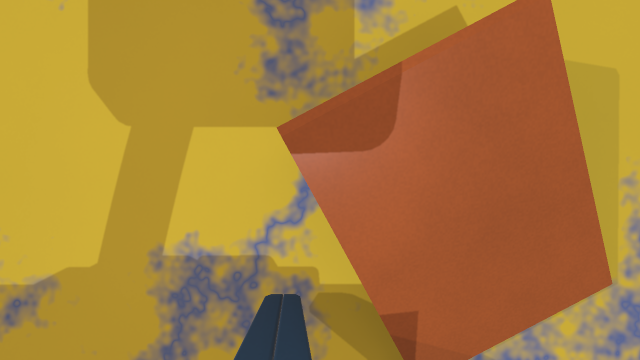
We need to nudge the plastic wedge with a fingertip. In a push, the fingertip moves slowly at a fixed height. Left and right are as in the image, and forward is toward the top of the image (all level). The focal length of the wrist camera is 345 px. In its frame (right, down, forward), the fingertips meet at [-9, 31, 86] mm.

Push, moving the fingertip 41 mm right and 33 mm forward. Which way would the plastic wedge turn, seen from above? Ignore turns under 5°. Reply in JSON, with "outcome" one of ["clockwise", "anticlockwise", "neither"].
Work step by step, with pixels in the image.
The push goes from [283, 301] to [446, 170].
In the image, it goes mostly right.
The center of mass is at [441, 179].
The push's line passes through the center of mass.
Pushing right, through the center of mass, slides it with almost no turn.
Answer: {"outcome": "neither"}

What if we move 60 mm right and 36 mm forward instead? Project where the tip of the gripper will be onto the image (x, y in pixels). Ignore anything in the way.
[523, 159]
